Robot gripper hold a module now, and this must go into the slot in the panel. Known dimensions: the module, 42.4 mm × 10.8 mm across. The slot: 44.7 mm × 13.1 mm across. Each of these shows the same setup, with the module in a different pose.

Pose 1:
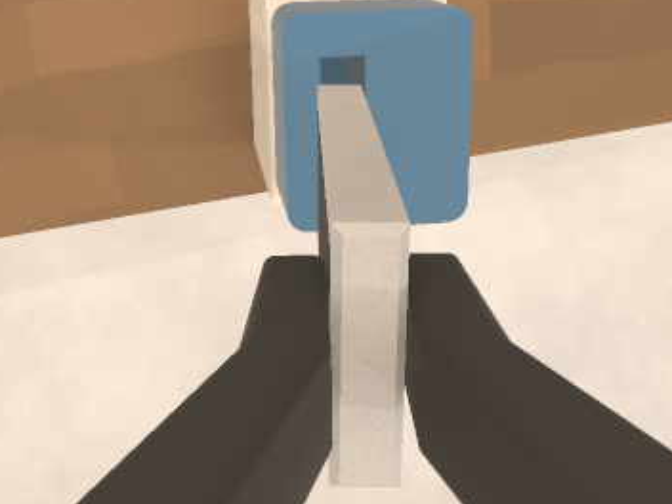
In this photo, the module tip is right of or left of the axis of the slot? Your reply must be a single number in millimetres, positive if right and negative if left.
-7
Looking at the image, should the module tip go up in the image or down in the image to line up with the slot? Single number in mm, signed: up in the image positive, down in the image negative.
+1
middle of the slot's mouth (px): [343, 132]
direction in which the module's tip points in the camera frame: [0.02, -0.25, 0.97]

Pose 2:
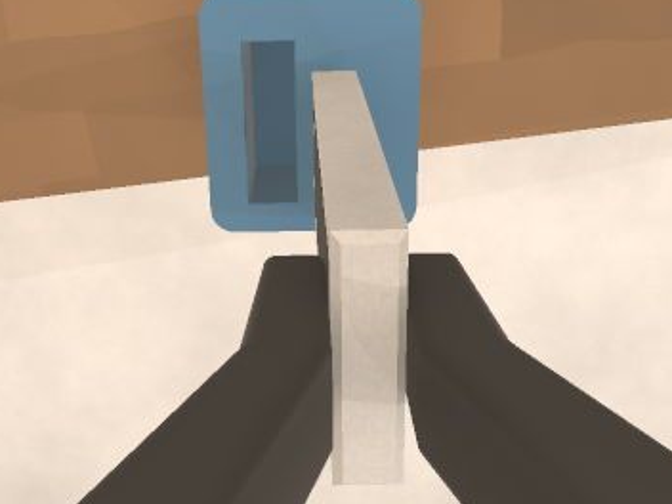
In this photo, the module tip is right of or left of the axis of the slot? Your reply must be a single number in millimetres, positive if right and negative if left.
+17
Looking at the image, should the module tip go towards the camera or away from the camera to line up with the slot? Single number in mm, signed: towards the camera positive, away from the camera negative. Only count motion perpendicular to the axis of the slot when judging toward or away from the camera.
+5
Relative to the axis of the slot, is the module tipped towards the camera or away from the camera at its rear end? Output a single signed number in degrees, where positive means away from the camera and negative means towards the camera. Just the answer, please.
-1.1
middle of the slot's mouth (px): [270, 125]
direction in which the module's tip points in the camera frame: [0.01, -0.30, 0.96]

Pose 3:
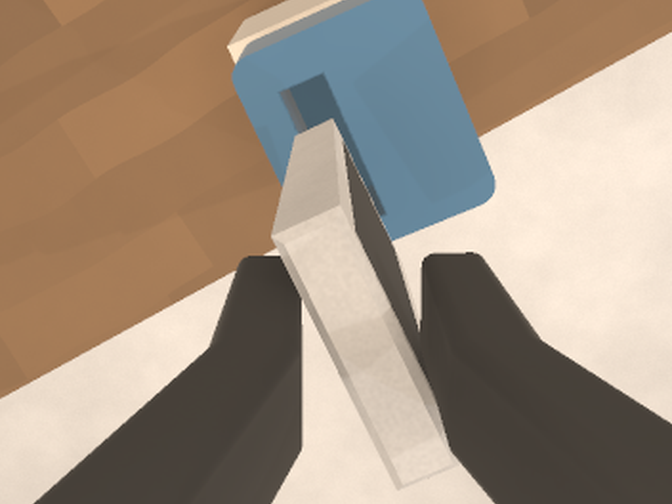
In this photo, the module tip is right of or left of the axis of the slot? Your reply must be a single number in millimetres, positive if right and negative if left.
+2
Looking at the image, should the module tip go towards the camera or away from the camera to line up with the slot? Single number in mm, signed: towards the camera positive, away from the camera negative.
+8
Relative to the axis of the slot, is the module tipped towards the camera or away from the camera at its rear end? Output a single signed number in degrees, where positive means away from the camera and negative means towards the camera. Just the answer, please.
-6.3
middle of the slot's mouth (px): [333, 154]
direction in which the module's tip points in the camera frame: [0.05, -0.14, 0.99]

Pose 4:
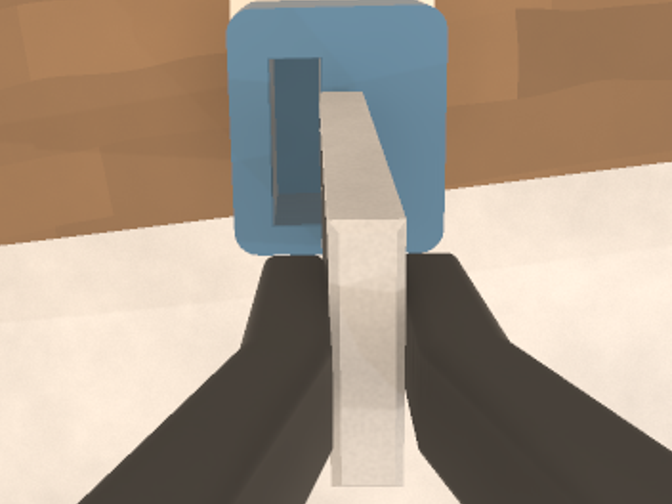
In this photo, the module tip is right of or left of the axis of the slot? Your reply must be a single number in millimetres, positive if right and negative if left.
+12
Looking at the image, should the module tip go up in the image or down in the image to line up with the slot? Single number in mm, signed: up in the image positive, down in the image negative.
+7
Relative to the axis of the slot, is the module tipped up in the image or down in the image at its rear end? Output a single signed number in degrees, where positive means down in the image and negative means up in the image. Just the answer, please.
+0.7
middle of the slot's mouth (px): [296, 144]
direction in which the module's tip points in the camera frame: [0.03, -0.23, 0.97]

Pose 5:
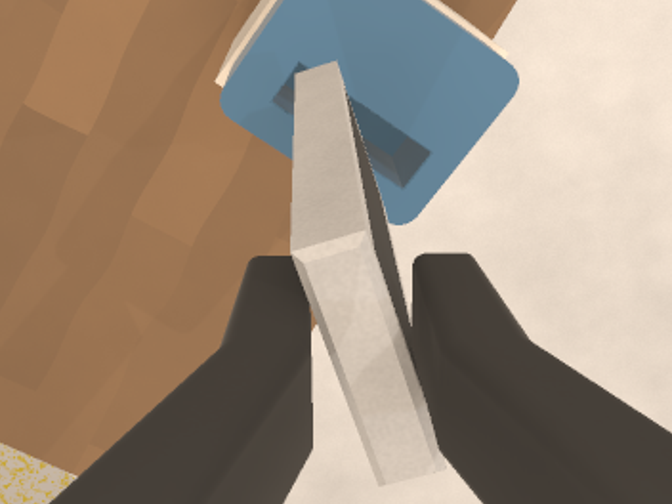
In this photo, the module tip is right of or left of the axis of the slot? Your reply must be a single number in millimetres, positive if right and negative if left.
-4
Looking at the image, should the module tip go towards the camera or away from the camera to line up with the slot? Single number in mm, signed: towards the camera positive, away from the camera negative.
-1
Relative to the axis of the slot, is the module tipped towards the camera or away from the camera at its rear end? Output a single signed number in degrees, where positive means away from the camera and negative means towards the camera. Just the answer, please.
+2.3
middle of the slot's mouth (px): [352, 127]
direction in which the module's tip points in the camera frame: [0.02, -0.32, 0.95]

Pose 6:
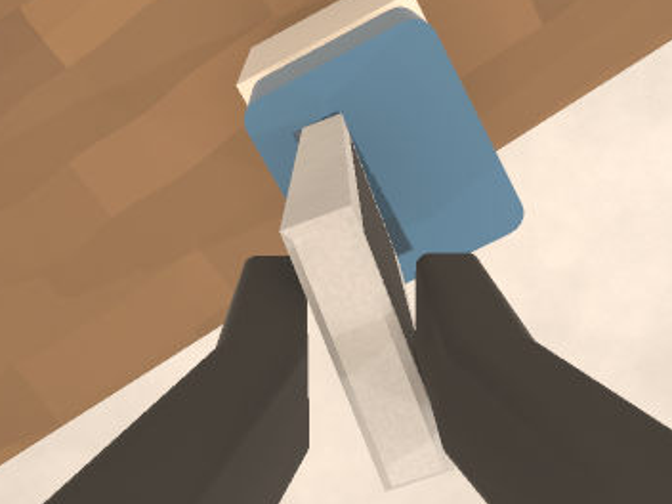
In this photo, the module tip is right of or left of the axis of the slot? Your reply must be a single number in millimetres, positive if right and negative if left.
-1
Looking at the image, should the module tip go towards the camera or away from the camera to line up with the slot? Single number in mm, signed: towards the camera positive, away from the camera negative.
-2
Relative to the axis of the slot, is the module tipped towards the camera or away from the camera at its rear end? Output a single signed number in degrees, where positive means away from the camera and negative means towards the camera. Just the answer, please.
-6.1
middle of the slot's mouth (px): [354, 193]
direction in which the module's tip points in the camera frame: [0.05, -0.15, 0.99]
